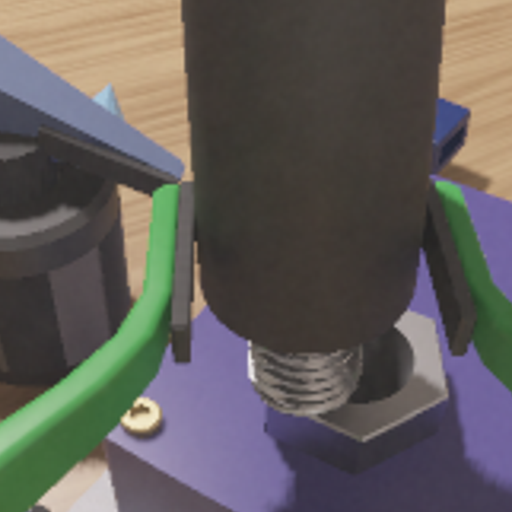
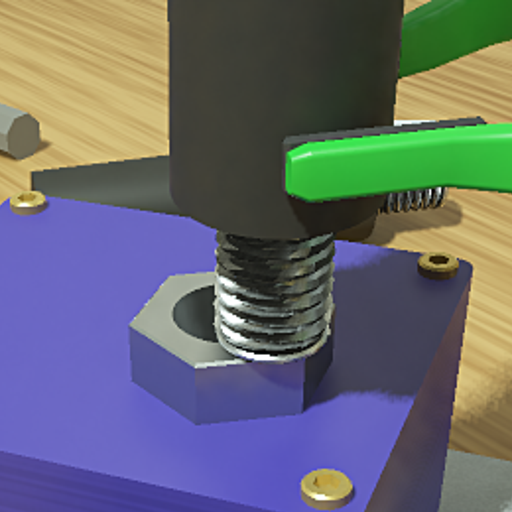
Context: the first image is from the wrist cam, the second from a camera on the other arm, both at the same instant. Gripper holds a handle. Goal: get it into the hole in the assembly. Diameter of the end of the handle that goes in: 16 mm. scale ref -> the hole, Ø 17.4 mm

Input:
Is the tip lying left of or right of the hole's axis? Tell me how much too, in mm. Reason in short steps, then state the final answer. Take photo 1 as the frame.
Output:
Tip at (304, 375), hole at (356, 356)
Gap along the axis ≈ 0.5 mm
Pushed straight in, it lands at (304, 377)
Its miss has a component of 48.9 px left
Scale that way ≈ 6.88 px/mm
Offset = 48.9 / 6.88 = 7.1 mm
Answer: left, 7.1 mm

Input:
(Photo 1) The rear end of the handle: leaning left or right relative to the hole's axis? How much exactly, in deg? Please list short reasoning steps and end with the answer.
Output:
Tip at (304, 375)
50 mm back along its center line: (312, 77)
If it were straight, that would be at (332, 77)
The difference has a component of 19.8 px left
At about 9.53 px/mm, that's 19.8 / 9.53 = 2.1 mm
Its rear end leans asin(2.1 / 50) = 2° that way, so its tip points right
Answer: left, 2 deg

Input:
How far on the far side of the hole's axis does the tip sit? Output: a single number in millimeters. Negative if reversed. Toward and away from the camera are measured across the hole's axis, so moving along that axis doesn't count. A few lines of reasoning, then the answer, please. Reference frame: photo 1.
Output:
Photo 1: tip at (304, 375), hole at (356, 356)
Photo 2: tip at (271, 334), hole at (233, 312)
Let g be the gap along the axis, d the offset away from photo 1's camera, and s the offset to the right in photo 1
s ≈ -7.1 mm
In photo 1 it looks -3.9 mm out along the axis: 0.64 g + 0.77 d + 0.04 s = -3.9
In photo 2 it looks -3.0 mm out along the axis: 0.87 g - 0.02 d + 0.49 s = -3.0
Solving: g = 0.4 mm, d = -5.1 mm
Answer: -5.1

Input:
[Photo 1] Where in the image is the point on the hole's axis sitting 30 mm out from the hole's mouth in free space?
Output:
(381, 203)

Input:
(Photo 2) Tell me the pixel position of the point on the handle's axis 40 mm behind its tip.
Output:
(283, 37)

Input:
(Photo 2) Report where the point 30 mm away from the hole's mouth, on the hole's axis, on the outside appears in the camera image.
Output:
(233, 100)

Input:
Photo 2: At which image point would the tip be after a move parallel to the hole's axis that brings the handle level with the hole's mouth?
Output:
(271, 337)
